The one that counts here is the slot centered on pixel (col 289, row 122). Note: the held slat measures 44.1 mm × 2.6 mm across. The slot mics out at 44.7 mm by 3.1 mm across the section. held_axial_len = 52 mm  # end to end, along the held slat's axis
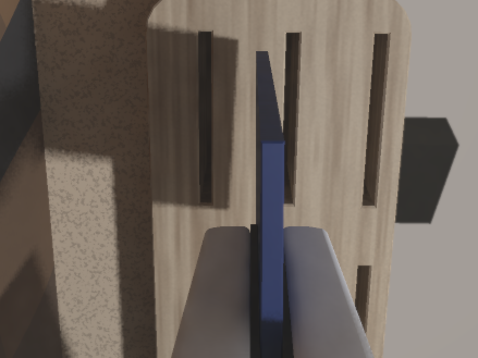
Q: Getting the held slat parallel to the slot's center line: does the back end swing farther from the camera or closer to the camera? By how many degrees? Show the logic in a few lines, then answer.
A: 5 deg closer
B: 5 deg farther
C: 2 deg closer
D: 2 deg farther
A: Leading end at (261, 149)
50 mm back along its center line: (270, 313)
If it were straight, that would be at (270, 344)
The difference has a component of 29.7 px closer to the camera
At about 7.07 px/mm, that's 29.7 / 7.07 = 4.2 mm
Its back end leans asin(4.2 / 50) = 5° that way, so its leading end points farther from the camera
Answer: B
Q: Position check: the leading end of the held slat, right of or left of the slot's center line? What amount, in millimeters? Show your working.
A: Leading end at (261, 149), slot at (289, 122)
Gap along the axis ≈ 10.7 mm
Pushed straight in, it lands at (260, 128)
Its miss has a component of 29.5 px left
Scale that way ≈ 4.12 px/mm
Offset = 29.5 / 4.12 = 7.2 mm
Answer: left, 7.2 mm
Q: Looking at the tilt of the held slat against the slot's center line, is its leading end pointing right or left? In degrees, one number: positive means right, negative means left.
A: -1
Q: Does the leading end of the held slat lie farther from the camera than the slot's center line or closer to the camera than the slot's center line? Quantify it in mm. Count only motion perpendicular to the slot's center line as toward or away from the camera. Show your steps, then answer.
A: Leading end at (261, 149), slot at (289, 122)
Gap along the axis ≈ 10.7 mm
Pushed straight in, it lands at (260, 128)
Its miss has a component of 2.8 px farther from the camera
Scale that way ≈ 3.83 px/mm
Offset = 2.8 / 3.83 = 0.7 mm
Answer: farther, 0.7 mm
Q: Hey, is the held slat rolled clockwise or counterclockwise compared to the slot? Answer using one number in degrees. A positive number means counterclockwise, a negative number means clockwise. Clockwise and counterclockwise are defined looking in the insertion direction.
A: 1
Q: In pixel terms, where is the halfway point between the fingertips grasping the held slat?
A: (265, 238)
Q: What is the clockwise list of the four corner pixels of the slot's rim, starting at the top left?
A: (286, 32), (299, 33), (293, 205), (280, 205)
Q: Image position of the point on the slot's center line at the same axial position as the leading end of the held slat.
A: (293, 142)
